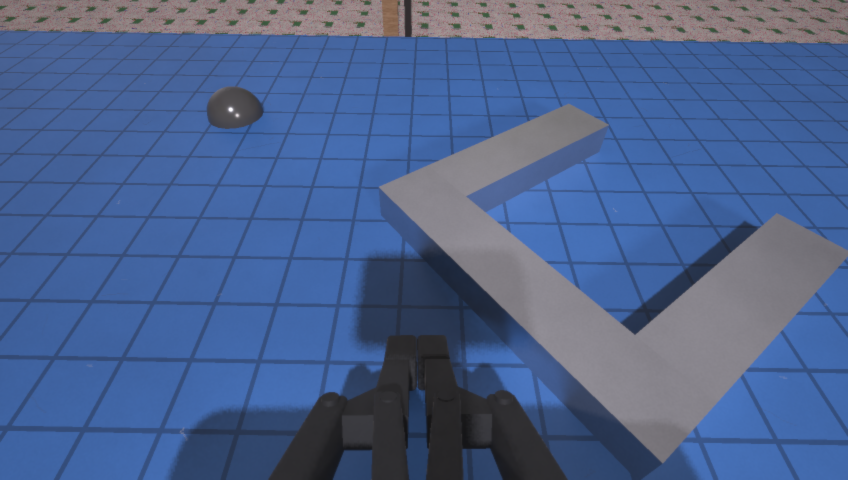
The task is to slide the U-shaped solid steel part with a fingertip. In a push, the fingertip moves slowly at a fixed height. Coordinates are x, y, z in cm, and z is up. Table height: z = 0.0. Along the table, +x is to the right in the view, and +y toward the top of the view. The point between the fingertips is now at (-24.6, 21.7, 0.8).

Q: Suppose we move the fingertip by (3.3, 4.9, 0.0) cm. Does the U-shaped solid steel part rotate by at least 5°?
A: Yes.
